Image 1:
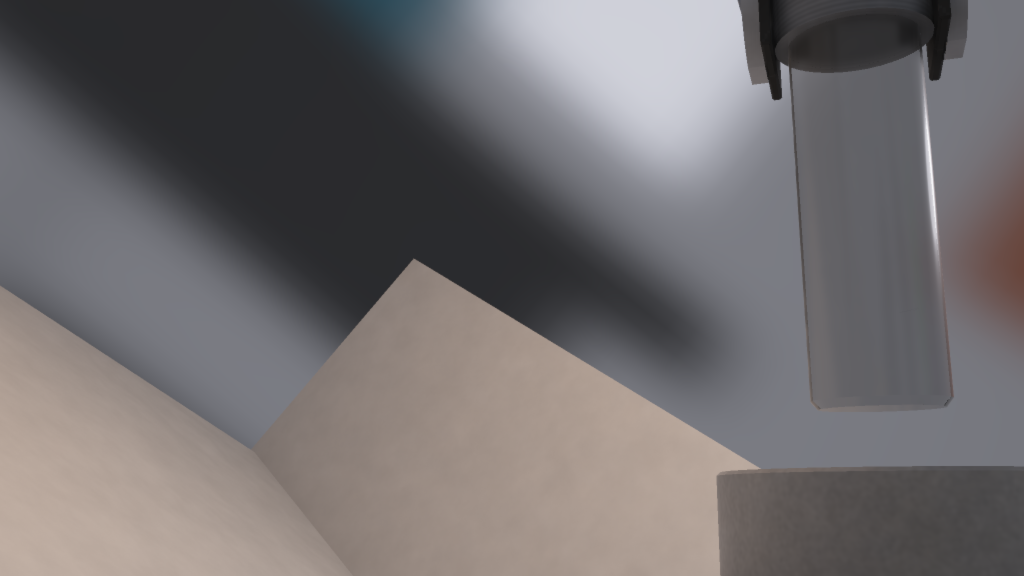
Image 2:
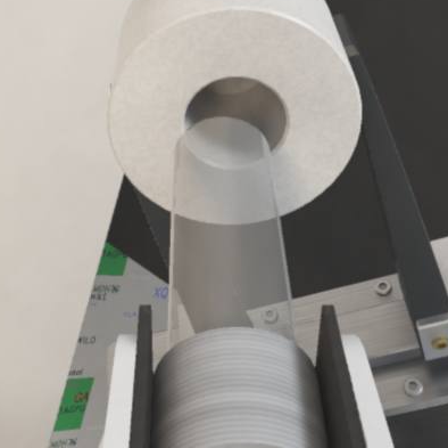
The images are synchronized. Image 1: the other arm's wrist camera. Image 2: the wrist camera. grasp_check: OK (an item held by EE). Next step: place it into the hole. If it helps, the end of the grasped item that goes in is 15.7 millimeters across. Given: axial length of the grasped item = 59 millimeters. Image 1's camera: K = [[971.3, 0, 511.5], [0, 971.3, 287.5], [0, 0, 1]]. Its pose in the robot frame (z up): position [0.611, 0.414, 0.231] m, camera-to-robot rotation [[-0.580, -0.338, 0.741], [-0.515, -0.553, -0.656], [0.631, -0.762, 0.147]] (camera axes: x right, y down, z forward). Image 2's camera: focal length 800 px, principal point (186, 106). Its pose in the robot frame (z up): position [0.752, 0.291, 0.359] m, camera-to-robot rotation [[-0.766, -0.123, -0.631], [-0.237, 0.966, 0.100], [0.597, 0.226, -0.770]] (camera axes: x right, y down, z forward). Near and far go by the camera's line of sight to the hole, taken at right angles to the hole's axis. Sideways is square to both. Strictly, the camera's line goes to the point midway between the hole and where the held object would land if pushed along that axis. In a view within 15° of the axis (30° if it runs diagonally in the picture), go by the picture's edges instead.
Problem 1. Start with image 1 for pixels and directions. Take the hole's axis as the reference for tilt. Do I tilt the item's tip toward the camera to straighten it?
Yes.
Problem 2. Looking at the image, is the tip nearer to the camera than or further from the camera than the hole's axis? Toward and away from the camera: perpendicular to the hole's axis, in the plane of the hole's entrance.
Nearer
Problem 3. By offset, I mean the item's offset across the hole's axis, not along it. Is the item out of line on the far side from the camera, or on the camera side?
On the camera side, 1.3 mm.
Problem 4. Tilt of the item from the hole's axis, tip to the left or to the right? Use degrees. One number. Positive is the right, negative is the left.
0
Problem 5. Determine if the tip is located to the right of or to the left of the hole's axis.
Left
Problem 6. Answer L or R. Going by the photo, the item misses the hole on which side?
L
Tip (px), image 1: (881, 408)
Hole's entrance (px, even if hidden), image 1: (909, 472)
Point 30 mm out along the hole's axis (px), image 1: (889, 221)
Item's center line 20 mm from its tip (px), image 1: (868, 241)
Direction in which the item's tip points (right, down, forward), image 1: [0.01, 0.98, -0.18]
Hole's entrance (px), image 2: (235, 124)
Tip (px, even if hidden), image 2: (221, 154)
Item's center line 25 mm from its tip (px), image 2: (227, 260)
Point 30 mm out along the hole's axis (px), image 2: (246, 238)
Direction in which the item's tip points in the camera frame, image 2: [0.00, -0.53, 0.85]
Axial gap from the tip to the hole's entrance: 7.3 mm
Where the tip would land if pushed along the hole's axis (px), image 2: (219, 130)
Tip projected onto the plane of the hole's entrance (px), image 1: (885, 472)
